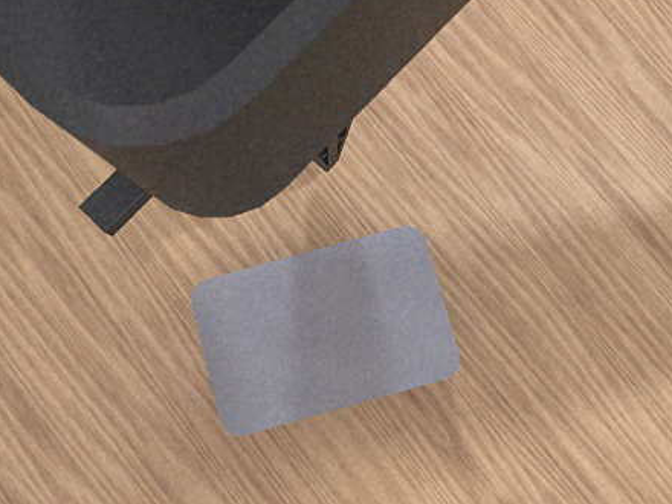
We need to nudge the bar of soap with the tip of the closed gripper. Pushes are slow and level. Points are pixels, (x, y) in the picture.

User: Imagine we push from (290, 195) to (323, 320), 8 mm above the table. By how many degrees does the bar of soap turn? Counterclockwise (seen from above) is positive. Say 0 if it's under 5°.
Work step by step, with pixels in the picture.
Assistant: In the picture, it goes mostly down.
The center of mass is at (325, 329).
The push's line passes through the center of mass.
Pushing down, through the center of mass, slides it with almost no turn.
Answer: 0
